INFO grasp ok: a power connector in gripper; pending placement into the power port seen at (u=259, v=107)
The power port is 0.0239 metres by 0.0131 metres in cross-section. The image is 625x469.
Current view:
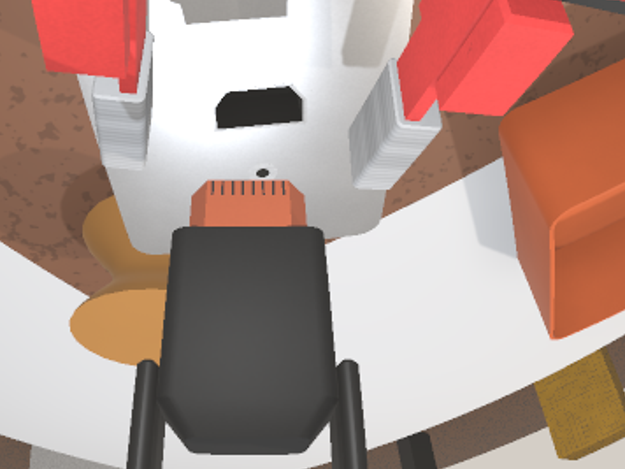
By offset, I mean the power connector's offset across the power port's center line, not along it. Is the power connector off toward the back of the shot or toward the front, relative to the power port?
Toward the front

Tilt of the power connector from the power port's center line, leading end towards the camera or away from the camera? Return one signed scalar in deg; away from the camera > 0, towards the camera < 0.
-1

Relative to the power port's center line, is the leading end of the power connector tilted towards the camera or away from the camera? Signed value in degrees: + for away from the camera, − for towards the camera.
-1

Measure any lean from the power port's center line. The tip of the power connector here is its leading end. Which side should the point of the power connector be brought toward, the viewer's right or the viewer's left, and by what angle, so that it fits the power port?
The viewer's left, 5°

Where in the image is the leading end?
(248, 199)

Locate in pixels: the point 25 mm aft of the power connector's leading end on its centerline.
(247, 304)

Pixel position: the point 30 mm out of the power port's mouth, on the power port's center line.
(270, 191)

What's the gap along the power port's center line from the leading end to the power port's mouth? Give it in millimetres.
39.4 mm

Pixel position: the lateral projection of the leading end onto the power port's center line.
(275, 223)

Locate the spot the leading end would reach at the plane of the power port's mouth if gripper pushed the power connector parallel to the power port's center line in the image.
(236, 81)
